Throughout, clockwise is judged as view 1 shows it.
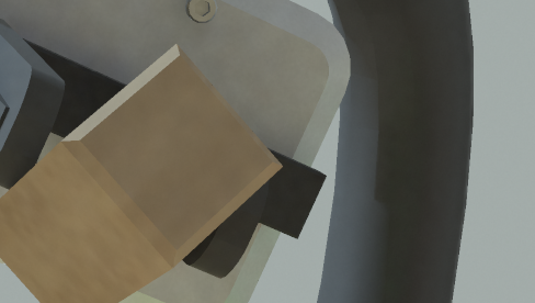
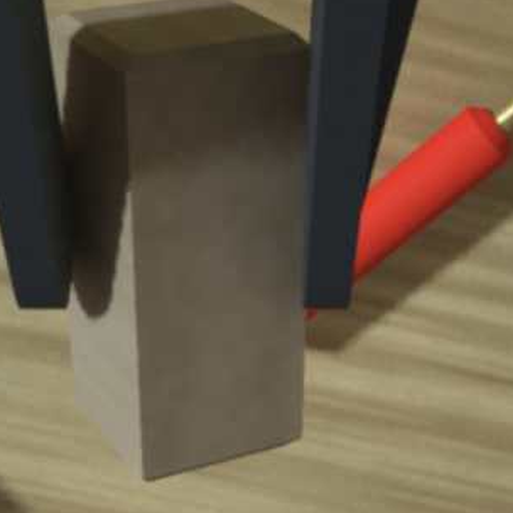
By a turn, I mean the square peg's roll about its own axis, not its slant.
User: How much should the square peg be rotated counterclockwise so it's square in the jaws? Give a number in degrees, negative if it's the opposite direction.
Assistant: 27

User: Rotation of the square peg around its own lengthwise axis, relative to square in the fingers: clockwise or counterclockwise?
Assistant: clockwise
